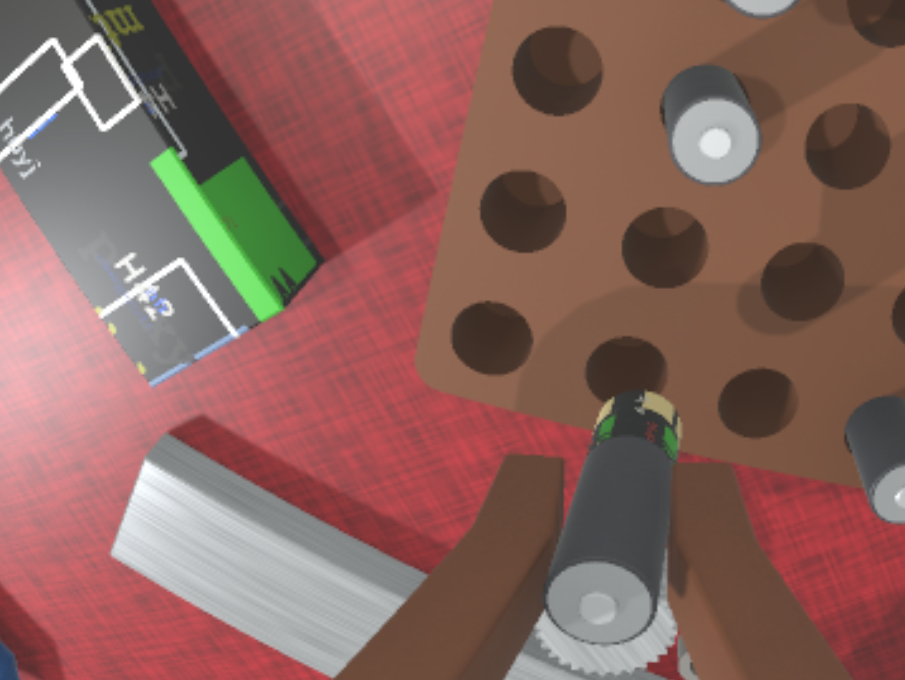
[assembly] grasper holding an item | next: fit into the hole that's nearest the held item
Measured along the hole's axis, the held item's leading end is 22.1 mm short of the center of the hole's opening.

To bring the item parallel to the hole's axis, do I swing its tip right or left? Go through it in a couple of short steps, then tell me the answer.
Tip at [639, 427]
50 mm back along its center line: [599, 604]
If it were straight, that would be at [633, 628]
The difference has a component of 35.4 px left
At about 8.12 px/mm, that's 35.4 / 8.12 = 4.4 mm
Its tail end leans asin(4.4 / 50) = 5° that way, so its tip points right
Answer: Left
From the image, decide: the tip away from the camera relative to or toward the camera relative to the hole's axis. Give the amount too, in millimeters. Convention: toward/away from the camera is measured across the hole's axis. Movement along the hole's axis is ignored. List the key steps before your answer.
Tip at [639, 427], hole at [626, 373]
Gap along the axis ≈ 22.1 mm
Pushed straight in, it lands at [640, 367]
Its miss has a component of 6.6 px toward the camera
Scale that way ≈ 4.61 px/mm
Offset = 6.6 / 4.61 = 1.4 mm
Answer: 1.4 mm toward
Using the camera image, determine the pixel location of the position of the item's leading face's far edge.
[637, 463]
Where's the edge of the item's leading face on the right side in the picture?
[681, 429]
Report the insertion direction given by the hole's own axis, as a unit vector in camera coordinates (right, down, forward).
[0.11, -0.23, 0.97]
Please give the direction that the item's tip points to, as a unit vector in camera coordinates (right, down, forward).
[0.20, -0.15, 0.97]
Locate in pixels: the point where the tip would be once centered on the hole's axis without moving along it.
[623, 433]
